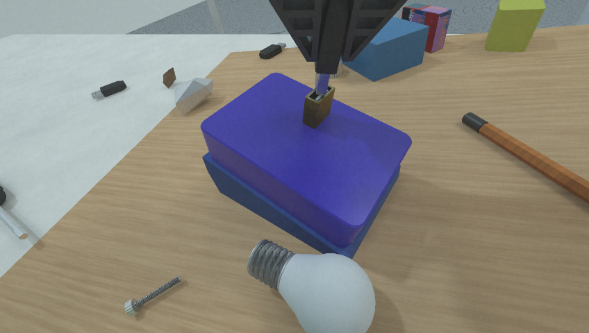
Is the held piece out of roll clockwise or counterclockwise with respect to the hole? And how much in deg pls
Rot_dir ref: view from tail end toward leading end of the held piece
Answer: counterclockwise, 36 degrees
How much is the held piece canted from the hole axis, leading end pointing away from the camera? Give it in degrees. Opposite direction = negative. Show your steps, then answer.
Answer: If it were straight, the held piece would be seen about 55° from end-on
It's seen about 55° from end-on
Its tail end leans 55 - 55 = 0°
So: 0
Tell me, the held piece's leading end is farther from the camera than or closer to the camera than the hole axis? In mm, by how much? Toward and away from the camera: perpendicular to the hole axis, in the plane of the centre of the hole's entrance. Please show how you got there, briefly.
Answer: Leading end at (320, 86), hole at (320, 92)
Gap along the axis ≈ 1.2 mm
Pushed straight in, it lands at (319, 89)
Its miss has a component of 3.2 px farther from the camera
Scale that way ≈ 1.31 px/mm
Offset = 3.2 / 1.31 = 2.4 mm
So: farther, 2.4 mm
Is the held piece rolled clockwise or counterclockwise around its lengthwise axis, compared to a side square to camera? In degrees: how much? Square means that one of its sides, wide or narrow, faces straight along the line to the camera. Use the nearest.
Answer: counterclockwise, 10 degrees
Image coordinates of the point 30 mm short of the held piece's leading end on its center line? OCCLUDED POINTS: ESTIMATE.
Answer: (332, 18)
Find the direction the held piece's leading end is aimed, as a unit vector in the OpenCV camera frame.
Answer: [-0.07, 0.60, 0.80]
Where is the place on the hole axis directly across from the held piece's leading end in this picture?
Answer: (320, 90)
